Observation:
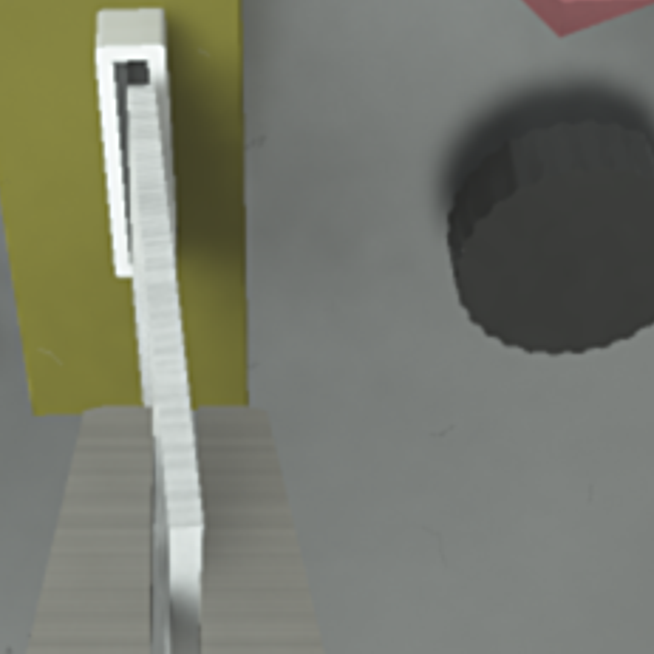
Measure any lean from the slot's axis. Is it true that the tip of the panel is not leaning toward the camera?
No
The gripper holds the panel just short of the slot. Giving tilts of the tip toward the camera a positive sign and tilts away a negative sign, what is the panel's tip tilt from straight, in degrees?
+5°
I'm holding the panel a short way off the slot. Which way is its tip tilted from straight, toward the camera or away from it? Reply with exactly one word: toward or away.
toward
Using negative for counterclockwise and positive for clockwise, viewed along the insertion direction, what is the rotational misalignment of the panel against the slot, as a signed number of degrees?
+3°
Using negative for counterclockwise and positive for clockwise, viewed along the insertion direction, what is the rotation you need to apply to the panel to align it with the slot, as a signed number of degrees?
-3°
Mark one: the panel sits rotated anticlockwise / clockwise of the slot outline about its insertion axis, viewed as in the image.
clockwise
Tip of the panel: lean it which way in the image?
Right
